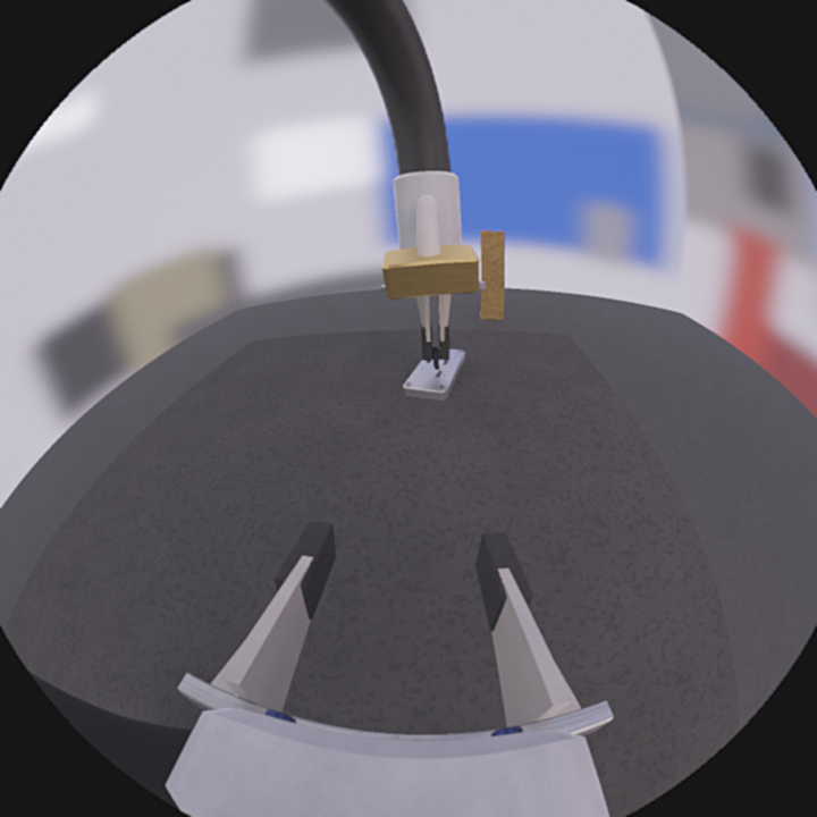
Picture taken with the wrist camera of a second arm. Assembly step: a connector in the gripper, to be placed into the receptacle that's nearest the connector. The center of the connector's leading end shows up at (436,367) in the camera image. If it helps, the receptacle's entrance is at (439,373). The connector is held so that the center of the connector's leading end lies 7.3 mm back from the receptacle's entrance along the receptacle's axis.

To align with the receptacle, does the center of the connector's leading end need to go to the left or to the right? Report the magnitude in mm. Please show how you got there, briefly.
Lower end at (436,367), receptacle at (439,373)
Gap along the axis ≈ 7.3 mm
Pushed straight in, it lands at (436,373)
Its miss has a component of 2.5 px to the left
Scale that way ≈ 0.97 px/mm
Offset = 2.5 / 0.97 = 2.6 mm
Answer: Right, 2.6 mm
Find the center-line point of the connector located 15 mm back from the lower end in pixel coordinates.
(435,353)
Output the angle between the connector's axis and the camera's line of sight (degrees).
69 deg
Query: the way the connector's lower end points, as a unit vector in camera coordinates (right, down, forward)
[0.07, 0.87, 0.49]
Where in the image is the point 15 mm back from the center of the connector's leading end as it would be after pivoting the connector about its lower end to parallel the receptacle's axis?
(435,353)
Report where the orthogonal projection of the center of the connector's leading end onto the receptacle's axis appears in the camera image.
(438,367)
